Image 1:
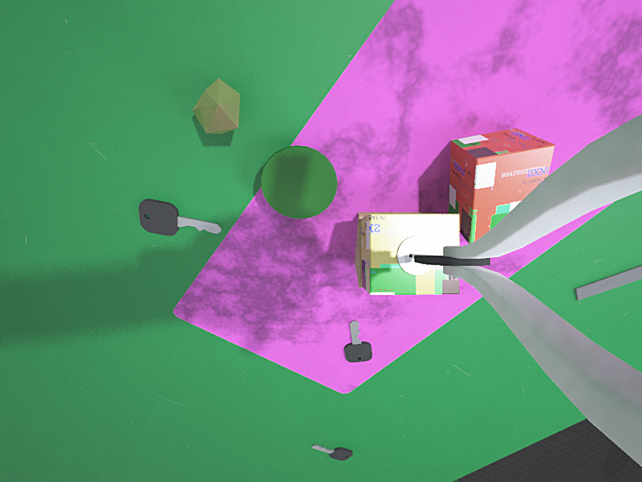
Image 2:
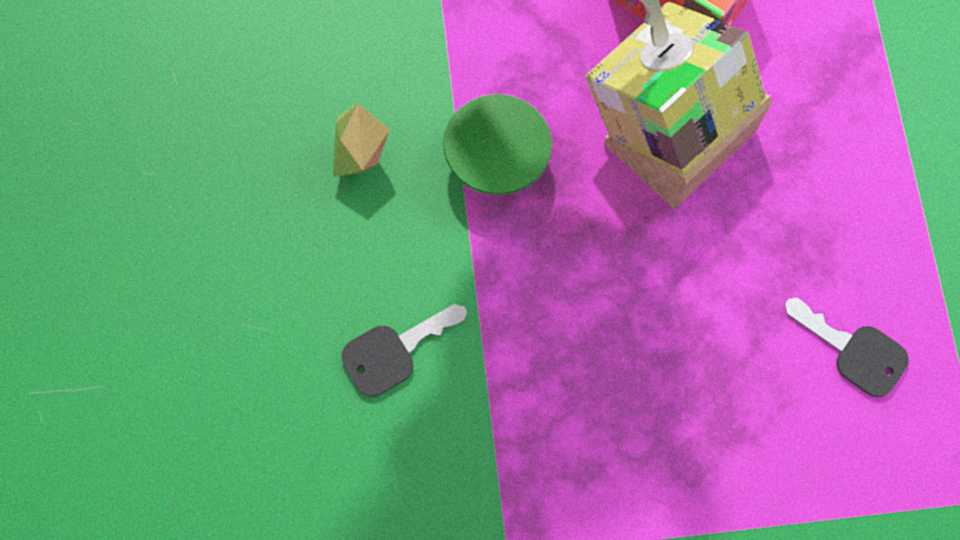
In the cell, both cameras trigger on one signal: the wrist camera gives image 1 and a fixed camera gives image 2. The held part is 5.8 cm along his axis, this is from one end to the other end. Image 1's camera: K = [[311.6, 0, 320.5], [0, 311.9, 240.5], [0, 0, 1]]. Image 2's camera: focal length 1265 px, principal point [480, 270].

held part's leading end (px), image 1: [417, 255]
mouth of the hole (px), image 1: [417, 255]
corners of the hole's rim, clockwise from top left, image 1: [409, 253], [424, 253], [424, 257], [409, 257]
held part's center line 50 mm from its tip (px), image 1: [455, 260]
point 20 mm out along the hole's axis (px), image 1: [429, 257]
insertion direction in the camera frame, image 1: [-0.01, 0.00, 1.00]
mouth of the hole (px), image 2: [666, 50]
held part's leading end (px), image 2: [662, 45]
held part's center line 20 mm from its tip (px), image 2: [650, 9]
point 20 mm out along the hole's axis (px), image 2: [654, 14]
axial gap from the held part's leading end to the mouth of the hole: 3.3 mm
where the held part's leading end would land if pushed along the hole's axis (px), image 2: [664, 51]
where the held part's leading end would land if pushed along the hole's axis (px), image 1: [415, 255]
